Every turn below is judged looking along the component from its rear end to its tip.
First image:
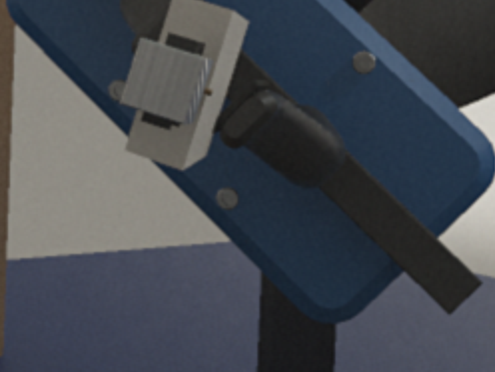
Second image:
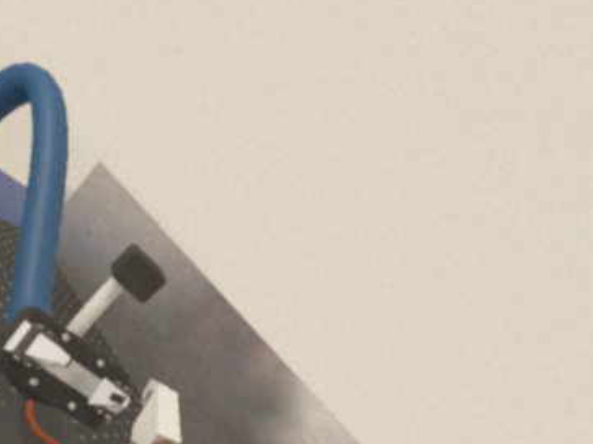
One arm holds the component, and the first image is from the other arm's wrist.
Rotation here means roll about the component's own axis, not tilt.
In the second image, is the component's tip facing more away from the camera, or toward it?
away
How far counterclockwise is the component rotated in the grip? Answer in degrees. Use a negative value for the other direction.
-27
